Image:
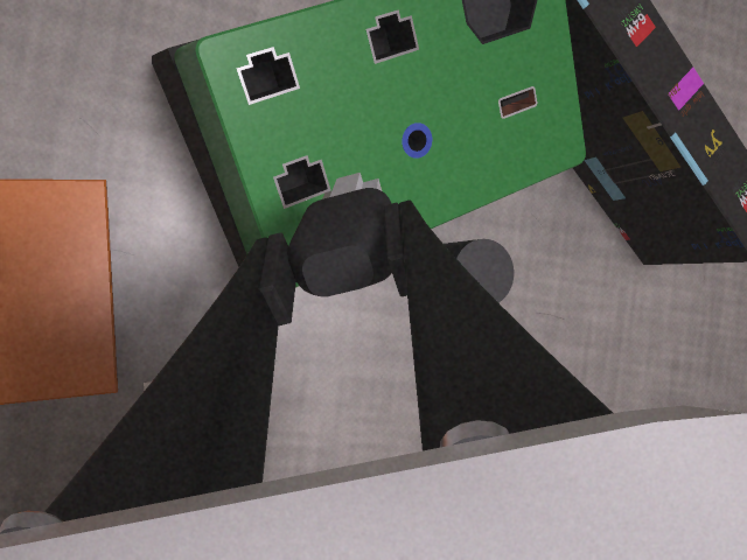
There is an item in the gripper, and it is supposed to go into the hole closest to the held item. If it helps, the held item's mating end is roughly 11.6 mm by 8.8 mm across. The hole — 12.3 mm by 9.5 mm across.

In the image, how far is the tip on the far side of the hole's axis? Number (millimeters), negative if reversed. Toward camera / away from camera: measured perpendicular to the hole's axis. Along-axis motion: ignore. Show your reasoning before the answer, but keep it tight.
Tip at (356, 200), hole at (302, 184)
Gap along the axis ≈ 34.4 mm
Pushed straight in, it lands at (301, 181)
Its miss has a component of 1.6 px toward the camera
Scale that way ≈ 3.69 px/mm
Offset = 1.6 / 3.69 = 0.4 mm
Answer: -0.4
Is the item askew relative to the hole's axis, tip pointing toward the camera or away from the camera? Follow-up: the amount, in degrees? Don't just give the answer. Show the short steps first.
Tip at (356, 200)
30 mm back along its center line: (343, 250)
If it were straight, that would be at (428, 225)
The difference has a component of 60.9 px toward the camera
At about 5.24 px/mm, that's 60.9 / 5.24 = 11.6 mm
Its rear end leans asin(11.6 / 30) = 23° that way, so its tip points away from the camera
Answer: Away, 23°
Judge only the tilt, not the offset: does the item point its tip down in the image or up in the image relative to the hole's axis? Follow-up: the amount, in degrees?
Up, 17°
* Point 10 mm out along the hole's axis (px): (316, 188)
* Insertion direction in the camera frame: [-0.43, -0.25, 0.87]
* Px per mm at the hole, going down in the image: 3.9
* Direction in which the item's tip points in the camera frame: [0.05, -0.40, 0.92]
